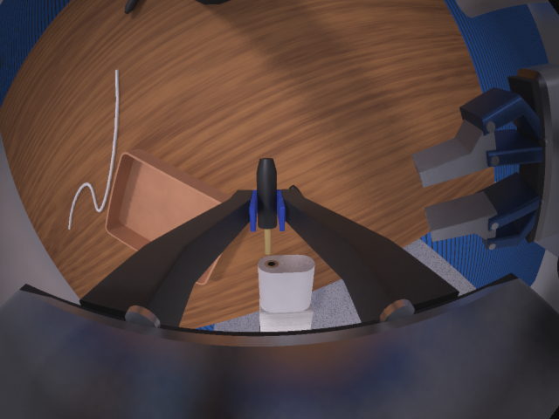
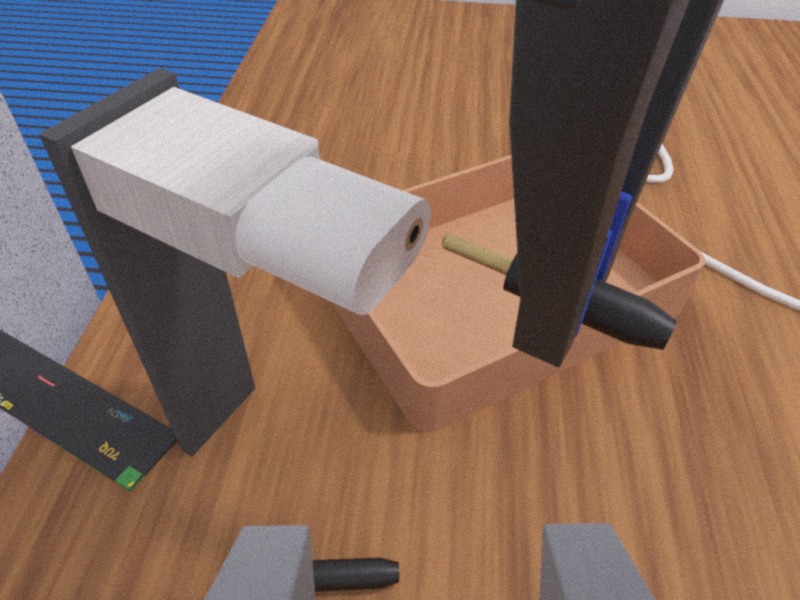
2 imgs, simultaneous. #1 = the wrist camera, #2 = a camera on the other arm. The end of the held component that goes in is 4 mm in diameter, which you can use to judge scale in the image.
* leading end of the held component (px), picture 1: (268, 253)
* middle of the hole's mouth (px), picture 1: (271, 263)
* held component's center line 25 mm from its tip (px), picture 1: (267, 213)
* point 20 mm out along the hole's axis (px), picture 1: (271, 234)
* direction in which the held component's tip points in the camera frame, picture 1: [0.01, 0.95, 0.32]
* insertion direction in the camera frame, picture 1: [0.01, 0.94, 0.34]
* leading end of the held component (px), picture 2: (444, 240)
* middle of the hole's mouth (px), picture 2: (414, 234)
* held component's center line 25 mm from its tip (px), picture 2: (541, 281)
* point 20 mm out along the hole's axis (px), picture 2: (489, 264)
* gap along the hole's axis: 7 mm
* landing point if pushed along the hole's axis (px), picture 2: (418, 229)
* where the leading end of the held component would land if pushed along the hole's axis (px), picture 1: (268, 264)

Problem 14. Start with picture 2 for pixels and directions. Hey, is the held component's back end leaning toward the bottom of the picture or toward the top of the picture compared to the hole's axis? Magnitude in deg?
1° down

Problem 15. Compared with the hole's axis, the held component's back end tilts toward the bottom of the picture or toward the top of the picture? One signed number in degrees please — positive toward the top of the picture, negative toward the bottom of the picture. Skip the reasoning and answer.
-1

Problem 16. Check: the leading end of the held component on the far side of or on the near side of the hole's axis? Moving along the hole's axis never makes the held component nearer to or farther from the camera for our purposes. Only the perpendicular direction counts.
far side

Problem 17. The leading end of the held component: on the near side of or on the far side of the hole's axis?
far side
